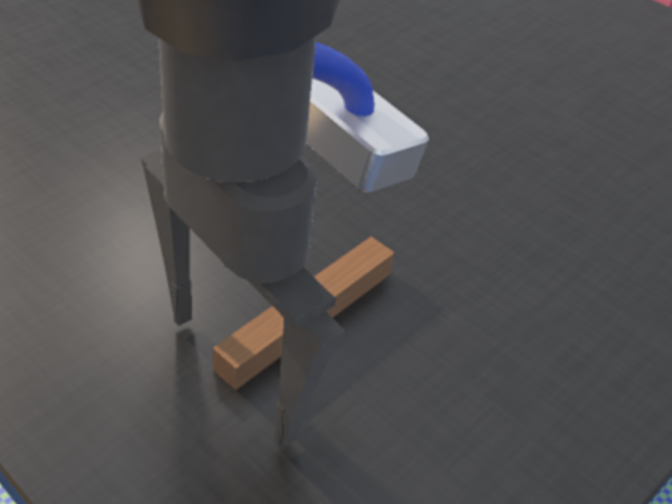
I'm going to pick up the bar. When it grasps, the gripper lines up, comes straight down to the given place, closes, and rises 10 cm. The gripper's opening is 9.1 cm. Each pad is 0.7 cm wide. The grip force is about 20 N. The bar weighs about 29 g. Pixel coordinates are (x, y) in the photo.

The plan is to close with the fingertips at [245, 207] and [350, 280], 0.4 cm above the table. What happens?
A finger hits the bar on the way in.
